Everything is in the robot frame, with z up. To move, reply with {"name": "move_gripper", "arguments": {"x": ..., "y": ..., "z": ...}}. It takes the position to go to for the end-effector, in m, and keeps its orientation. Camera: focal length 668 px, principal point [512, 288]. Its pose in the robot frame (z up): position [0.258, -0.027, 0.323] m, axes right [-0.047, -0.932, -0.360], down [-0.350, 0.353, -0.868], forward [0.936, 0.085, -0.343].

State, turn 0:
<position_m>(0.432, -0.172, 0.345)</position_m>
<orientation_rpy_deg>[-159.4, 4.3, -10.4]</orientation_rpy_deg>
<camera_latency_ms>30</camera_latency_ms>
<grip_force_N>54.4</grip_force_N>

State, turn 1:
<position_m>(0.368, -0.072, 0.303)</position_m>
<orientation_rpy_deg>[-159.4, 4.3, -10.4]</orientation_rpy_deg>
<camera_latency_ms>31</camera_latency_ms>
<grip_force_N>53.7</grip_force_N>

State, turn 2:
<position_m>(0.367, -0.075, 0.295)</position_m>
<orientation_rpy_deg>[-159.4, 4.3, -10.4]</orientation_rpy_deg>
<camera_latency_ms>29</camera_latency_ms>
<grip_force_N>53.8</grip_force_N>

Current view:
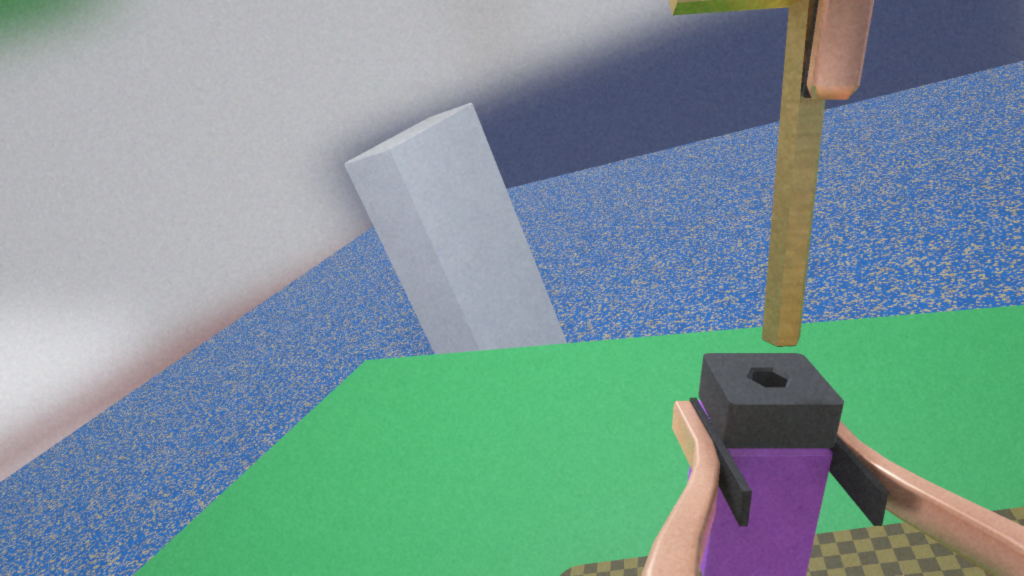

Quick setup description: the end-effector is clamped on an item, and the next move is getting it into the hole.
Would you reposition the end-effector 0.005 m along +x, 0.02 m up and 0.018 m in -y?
{"name": "move_gripper", "arguments": {"x": 0.372, "y": -0.093, "z": 0.315}}
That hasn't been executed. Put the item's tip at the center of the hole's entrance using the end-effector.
{"name": "move_gripper", "arguments": {"x": 0.369, "y": -0.072, "z": 0.287}}
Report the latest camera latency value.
29 ms
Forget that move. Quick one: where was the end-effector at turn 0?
(0.432, -0.172, 0.345)
